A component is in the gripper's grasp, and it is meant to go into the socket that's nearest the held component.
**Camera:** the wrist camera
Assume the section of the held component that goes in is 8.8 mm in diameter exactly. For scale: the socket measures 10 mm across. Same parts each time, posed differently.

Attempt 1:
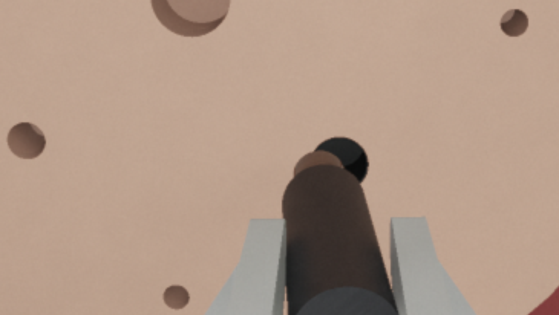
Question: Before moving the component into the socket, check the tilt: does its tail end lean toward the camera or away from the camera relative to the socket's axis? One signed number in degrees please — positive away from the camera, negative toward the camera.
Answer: 0
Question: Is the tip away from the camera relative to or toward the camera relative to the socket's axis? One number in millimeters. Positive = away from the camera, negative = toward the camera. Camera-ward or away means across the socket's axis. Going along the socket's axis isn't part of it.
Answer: -2.5

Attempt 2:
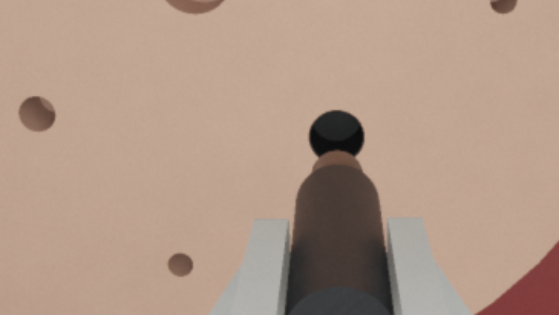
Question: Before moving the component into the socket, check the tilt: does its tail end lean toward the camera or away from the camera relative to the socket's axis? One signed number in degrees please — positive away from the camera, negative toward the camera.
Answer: 0
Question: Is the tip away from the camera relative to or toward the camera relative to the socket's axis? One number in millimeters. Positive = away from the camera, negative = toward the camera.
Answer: 0.0

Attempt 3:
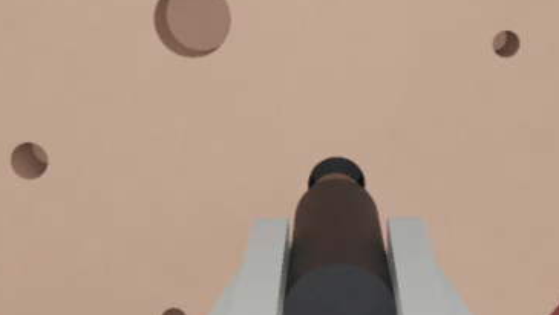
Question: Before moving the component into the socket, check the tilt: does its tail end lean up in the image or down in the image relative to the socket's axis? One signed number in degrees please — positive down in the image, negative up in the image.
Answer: 0
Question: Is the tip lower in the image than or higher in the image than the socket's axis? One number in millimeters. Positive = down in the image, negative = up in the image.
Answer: -1.4

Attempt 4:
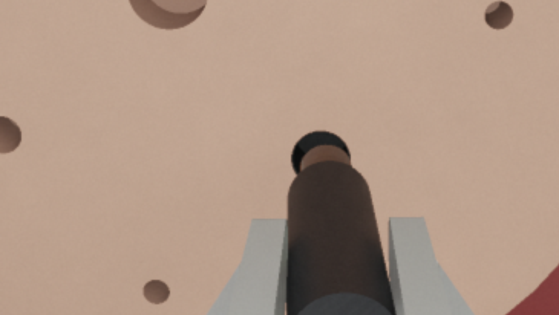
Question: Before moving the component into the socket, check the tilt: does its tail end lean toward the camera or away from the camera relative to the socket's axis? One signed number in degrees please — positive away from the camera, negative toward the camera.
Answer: 0
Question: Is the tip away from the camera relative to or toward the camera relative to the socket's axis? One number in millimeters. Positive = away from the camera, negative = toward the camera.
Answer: -2.0

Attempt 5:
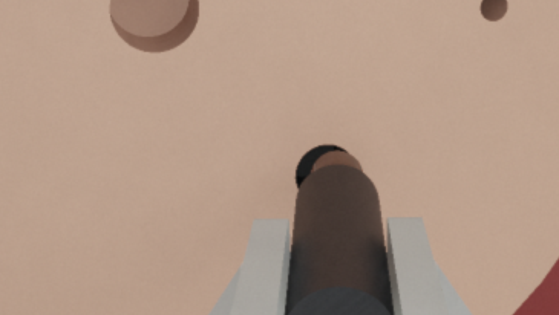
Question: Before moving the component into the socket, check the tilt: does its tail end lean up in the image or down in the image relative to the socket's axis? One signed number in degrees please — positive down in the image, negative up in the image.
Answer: 0
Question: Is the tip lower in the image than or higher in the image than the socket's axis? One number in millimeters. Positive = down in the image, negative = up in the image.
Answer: -0.2
